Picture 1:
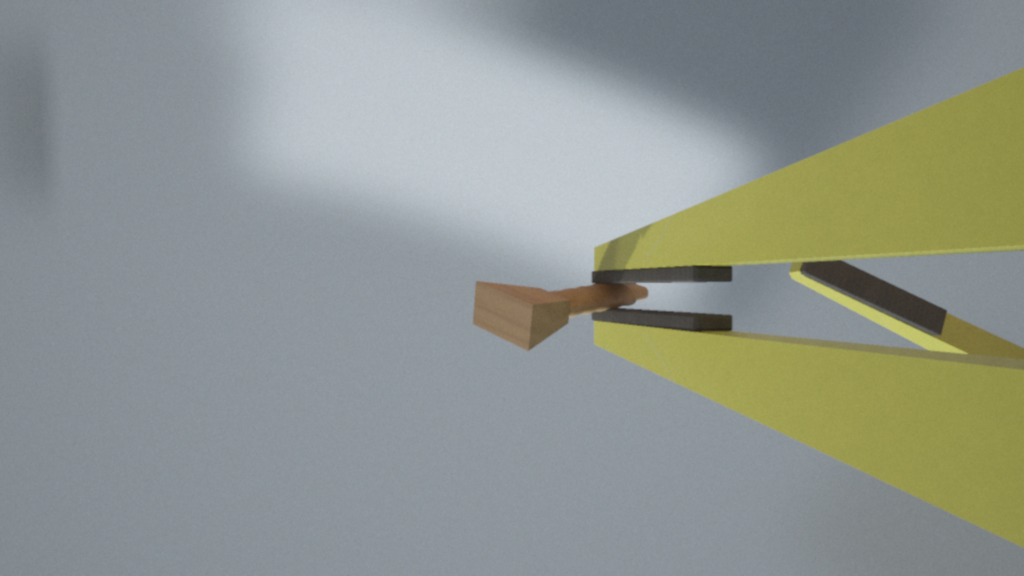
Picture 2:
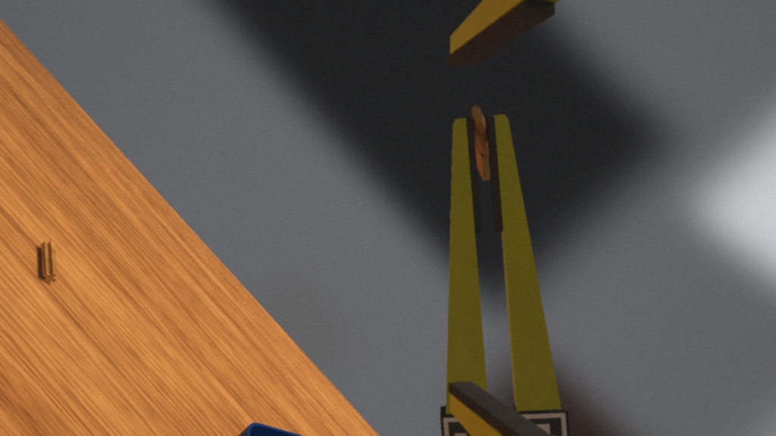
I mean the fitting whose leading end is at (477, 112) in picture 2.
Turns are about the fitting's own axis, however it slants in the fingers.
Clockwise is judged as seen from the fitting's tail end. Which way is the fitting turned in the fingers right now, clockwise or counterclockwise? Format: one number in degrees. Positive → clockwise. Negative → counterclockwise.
15
